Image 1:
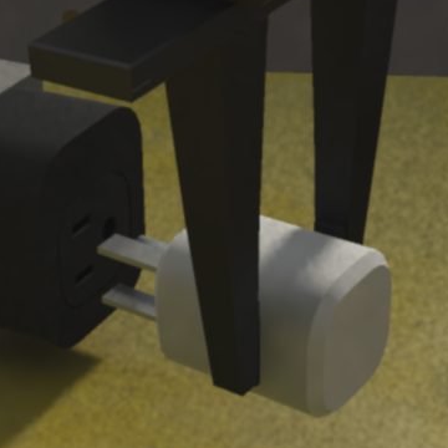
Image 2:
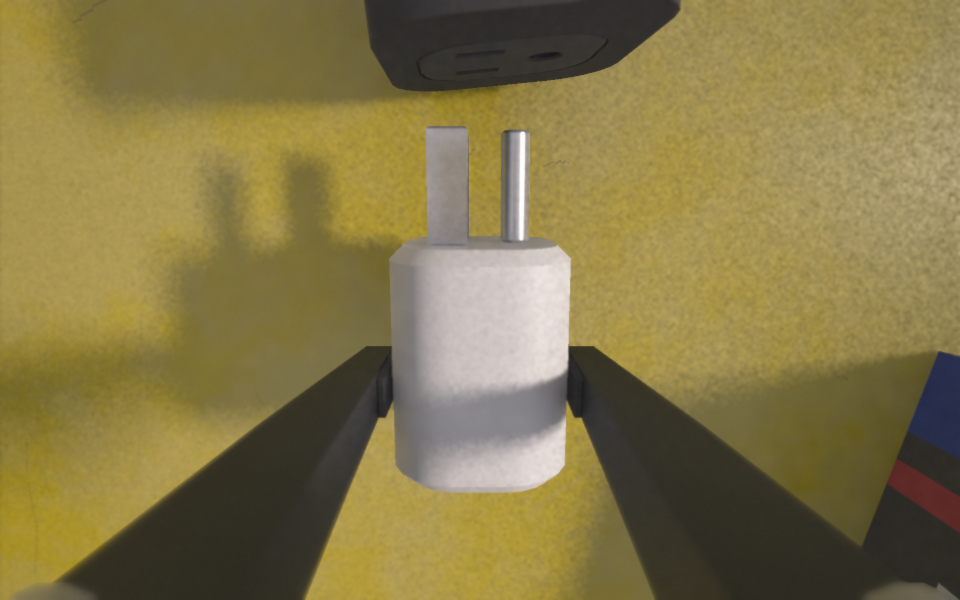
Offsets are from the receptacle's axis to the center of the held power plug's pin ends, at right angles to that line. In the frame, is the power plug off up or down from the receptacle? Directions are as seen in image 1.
down
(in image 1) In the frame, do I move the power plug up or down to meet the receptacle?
up
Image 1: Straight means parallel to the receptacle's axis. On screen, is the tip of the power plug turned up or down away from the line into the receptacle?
up
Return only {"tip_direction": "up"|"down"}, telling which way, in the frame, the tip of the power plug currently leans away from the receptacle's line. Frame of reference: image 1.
{"tip_direction": "up"}
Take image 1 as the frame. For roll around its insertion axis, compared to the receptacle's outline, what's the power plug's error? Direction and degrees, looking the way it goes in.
Counterclockwise 2°
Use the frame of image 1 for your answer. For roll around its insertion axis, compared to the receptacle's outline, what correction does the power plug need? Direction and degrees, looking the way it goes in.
Clockwise 2°
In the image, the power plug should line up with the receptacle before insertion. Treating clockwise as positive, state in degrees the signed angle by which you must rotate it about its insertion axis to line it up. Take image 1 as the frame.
+2°
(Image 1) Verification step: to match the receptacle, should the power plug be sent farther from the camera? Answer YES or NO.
YES
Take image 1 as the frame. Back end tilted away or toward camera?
toward
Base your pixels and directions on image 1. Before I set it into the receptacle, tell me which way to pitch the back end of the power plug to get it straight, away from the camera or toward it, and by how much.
Away from the camera by 5°
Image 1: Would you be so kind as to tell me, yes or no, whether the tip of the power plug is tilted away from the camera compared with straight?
Yes
